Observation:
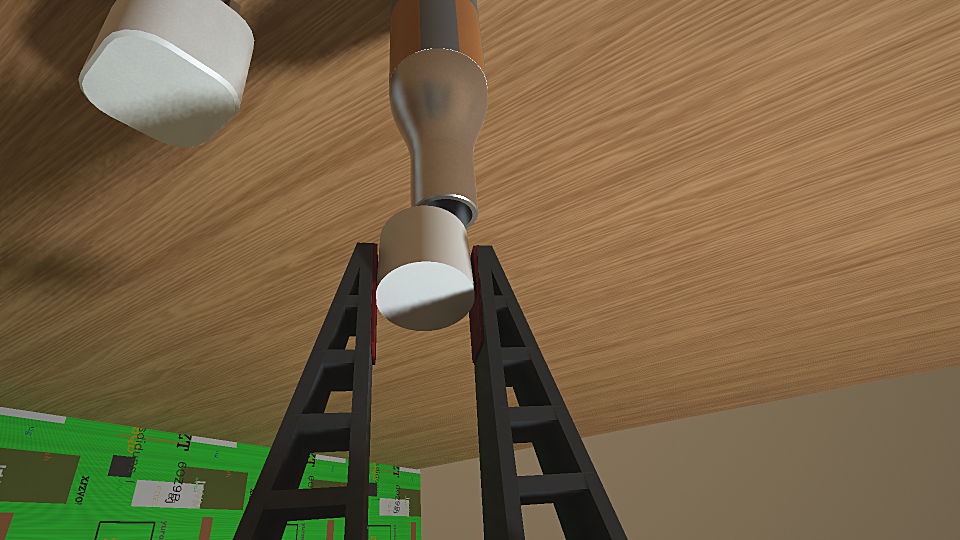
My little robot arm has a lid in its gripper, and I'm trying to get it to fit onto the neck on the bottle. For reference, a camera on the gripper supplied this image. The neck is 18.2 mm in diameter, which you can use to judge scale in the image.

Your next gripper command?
Tilt the lid's back end 17 degrees further from the camera, pivoting on its leading end. Move the lid 5.7 mm to the right. Then push it straight on.
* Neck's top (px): [444, 216]
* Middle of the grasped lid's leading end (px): [424, 240]
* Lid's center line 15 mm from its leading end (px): [425, 280]
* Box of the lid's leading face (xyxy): [380, 205, 467, 272]
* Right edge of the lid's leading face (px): [467, 239]
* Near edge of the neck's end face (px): [444, 194]
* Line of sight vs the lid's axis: 39 degrees
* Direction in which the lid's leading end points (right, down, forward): [-0.10, -0.67, 0.74]
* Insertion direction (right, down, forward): [-0.08, -0.86, 0.50]
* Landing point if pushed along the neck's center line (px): [423, 216]
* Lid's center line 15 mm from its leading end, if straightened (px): [425, 291]
